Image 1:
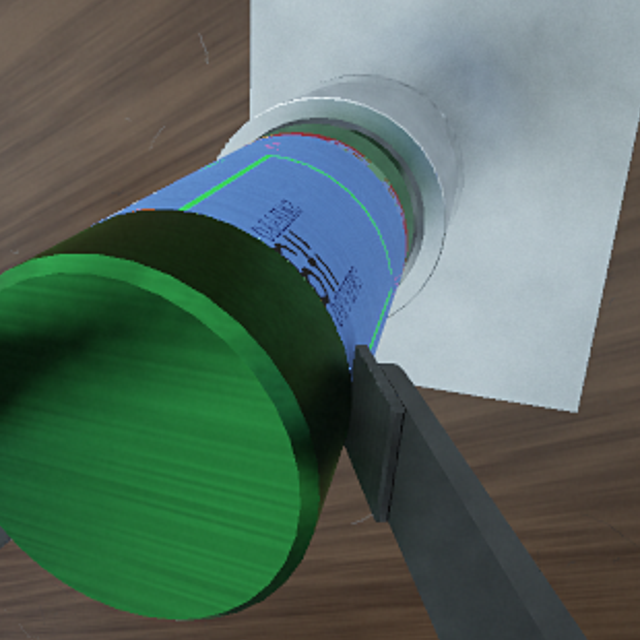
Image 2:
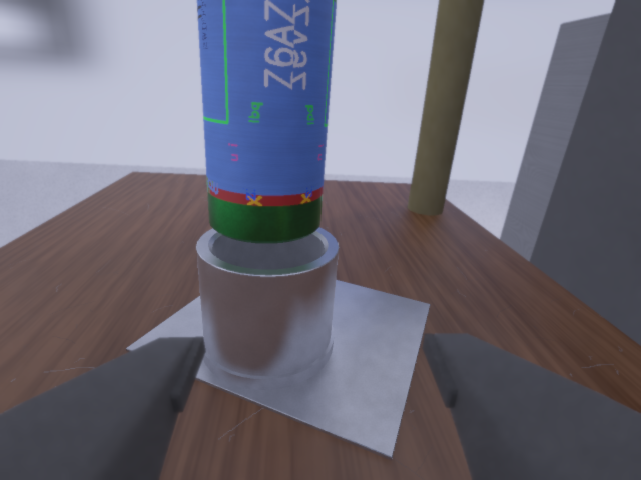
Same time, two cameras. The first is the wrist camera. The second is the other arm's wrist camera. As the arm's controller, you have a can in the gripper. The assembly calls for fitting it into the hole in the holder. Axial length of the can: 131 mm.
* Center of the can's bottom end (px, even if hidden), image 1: [310, 222]
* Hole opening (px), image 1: [316, 222]
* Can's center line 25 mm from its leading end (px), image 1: [290, 245]
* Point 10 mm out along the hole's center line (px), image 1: [308, 230]
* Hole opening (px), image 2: [269, 241]
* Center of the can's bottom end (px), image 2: [266, 223]
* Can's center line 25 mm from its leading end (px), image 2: [266, 178]
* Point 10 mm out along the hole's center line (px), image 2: [269, 225]
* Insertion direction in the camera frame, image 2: [-0.06, 0.92, 0.40]
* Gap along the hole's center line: 10 mm
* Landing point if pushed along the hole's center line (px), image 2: [266, 240]
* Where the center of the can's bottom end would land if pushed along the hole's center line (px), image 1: [318, 214]
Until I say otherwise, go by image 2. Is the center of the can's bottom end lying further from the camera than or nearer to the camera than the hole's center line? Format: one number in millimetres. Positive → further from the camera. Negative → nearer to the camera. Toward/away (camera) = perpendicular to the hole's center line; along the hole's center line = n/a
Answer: 2
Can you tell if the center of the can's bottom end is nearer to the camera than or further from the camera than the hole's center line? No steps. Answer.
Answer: Further
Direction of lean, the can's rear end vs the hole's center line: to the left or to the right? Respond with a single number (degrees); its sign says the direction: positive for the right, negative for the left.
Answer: 0.4
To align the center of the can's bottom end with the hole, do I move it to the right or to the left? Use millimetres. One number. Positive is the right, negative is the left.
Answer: 2
